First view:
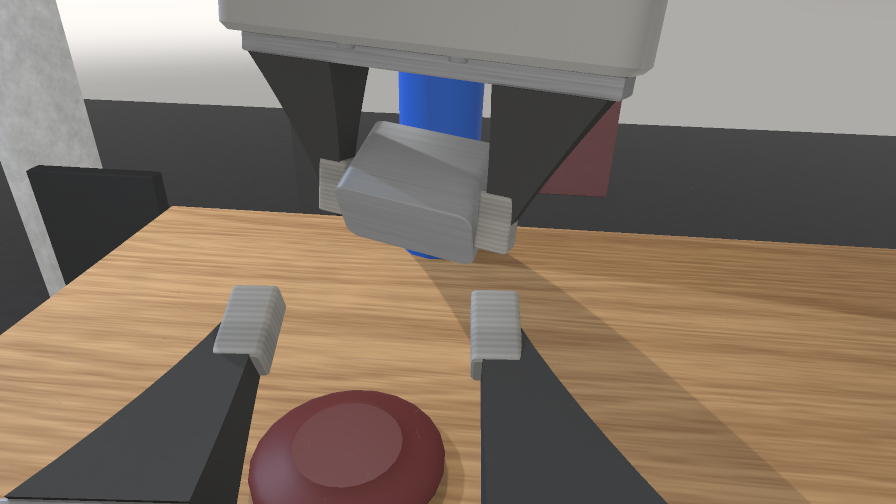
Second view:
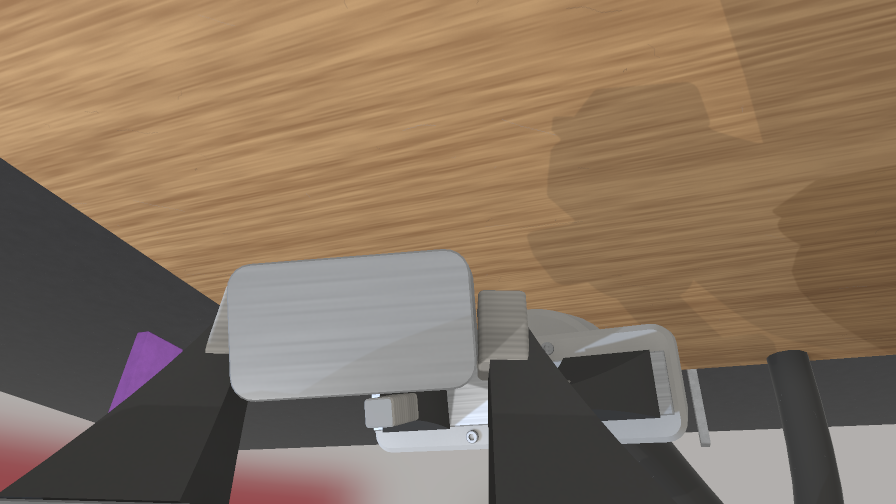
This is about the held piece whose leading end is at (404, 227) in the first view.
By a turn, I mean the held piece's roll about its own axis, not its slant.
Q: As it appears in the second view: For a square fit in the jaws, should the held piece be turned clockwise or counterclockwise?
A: Clockwise
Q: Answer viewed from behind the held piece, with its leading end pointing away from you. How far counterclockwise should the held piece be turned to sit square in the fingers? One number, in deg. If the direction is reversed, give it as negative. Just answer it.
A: -5
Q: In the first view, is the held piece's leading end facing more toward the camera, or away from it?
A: Toward
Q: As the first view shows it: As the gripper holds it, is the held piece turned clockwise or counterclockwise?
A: Clockwise
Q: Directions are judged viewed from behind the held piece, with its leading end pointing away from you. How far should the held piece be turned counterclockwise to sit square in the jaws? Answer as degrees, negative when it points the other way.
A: -5
